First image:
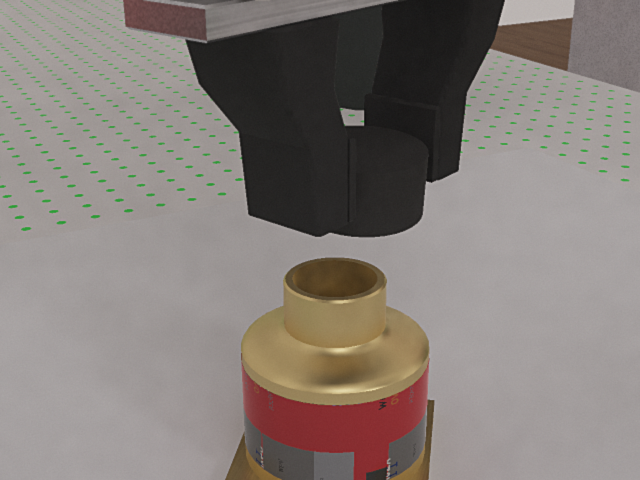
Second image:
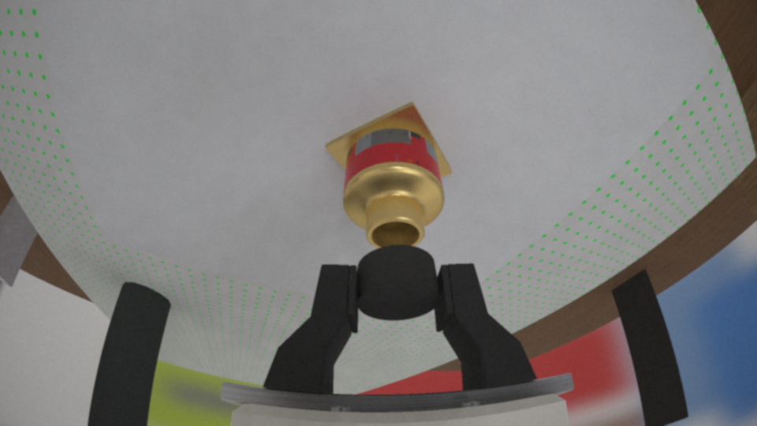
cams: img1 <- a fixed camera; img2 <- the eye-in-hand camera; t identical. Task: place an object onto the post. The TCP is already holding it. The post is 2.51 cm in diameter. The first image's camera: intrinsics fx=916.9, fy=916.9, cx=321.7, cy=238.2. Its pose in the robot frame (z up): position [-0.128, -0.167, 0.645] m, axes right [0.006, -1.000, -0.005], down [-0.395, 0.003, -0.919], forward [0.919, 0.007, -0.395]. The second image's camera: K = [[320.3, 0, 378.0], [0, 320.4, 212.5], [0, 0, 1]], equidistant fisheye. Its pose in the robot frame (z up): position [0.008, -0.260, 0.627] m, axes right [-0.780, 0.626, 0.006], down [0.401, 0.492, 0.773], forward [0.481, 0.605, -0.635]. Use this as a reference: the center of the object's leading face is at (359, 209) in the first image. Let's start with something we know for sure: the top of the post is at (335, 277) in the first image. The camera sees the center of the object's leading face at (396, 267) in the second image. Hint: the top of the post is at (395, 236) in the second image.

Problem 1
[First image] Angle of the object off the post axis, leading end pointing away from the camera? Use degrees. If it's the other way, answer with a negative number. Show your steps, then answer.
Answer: Leading end at (359, 209)
10 mm back along its center line: (361, 169)
If it were straight, that would be at (360, 167)
The difference has a component of 1.0 px toward the camera
At about 1.44 px/mm, that's 1.0 / 1.44 = 0.7 mm
Its rear end leans asin(0.7 / 10) = 4° that way, so its leading end points away from the camera
Answer: 4

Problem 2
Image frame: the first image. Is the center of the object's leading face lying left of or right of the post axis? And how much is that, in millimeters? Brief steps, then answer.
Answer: Leading end at (359, 209), post at (335, 277)
Gap along the axis ≈ 19.2 mm
Pushed straight on, it lands at (358, 284)
Its miss has a component of 23.9 px right
Scale that way ≈ 4.17 px/mm
Offset = 23.9 / 4.17 = 5.7 mm
Answer: 5.7 mm right

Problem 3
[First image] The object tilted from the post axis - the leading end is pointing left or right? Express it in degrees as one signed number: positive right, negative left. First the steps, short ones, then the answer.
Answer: Leading end at (359, 209)
10 mm back along its center line: (361, 169)
If it were straight, that would be at (360, 167)
The difference has a component of 1.8 px right
At about 4.45 px/mm, that's 1.8 / 4.45 = 0.4 mm
Its rear end leans asin(0.4 / 10) = 2° that way, so its leading end points left
Answer: -2

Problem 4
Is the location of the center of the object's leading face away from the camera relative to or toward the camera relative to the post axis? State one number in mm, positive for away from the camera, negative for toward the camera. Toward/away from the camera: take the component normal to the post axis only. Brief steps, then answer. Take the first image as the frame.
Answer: The first image: leading end at (359, 209), post at (335, 277)
The second image: leading end at (396, 267), post at (395, 236)
Let g be the gap along the axis, d the offset away from the first image's camera, and s the offset to the right in the first image
s ≈ 5.7 mm
In the first image it looks 15.7 mm out along the axis: 0.9 g + 0.43 d - 0.01 s = 15.7
In the second image it looks -0.3 mm across the axis (right is positive): -0.83 d - 0.55 s = -0.3
Solving: g = 19.1 mm, d = -3.4 mm
Answer: -3.4
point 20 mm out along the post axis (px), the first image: (335, 200)
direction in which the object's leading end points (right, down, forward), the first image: [-0.03, 0.89, 0.46]
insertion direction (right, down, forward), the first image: [0.01, 0.92, 0.39]
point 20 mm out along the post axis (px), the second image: (397, 278)
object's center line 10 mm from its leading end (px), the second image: (398, 291)
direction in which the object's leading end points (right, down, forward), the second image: [-0.04, -0.72, 0.69]
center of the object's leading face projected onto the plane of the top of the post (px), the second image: (394, 226)
